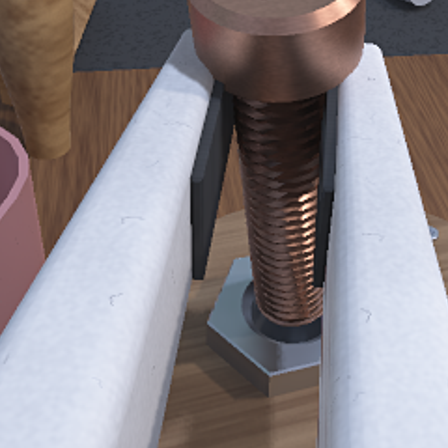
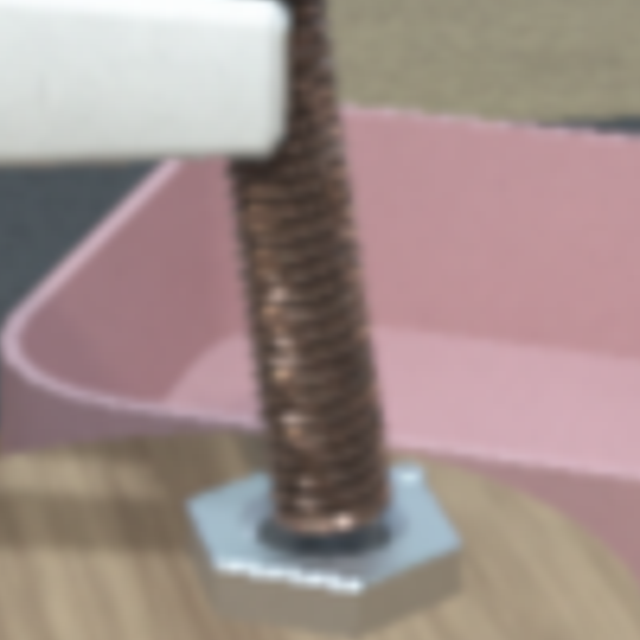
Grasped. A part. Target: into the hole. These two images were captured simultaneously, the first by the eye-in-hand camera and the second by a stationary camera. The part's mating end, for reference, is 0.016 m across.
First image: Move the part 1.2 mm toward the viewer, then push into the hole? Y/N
No. Swing the part's upper end 4.2° to the right and 9.4° away from the viewer, pivoting on its tip. Then make that move, and slide it straight in.
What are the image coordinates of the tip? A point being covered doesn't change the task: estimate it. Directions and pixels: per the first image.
(293, 294)
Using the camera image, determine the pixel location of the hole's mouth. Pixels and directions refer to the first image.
(292, 303)
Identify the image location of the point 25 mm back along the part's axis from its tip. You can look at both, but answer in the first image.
(289, 220)
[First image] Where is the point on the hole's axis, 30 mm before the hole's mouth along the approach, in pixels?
(301, 195)
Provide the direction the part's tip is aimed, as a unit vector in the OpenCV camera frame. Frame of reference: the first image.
[-0.04, 0.71, 0.70]
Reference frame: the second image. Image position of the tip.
(333, 509)
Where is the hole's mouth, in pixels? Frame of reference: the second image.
(323, 520)
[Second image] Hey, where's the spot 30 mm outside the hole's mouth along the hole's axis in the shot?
(329, 292)
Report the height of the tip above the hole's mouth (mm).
1.4
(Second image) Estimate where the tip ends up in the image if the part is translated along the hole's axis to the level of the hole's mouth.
(333, 520)
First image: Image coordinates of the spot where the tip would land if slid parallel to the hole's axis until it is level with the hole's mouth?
(292, 298)
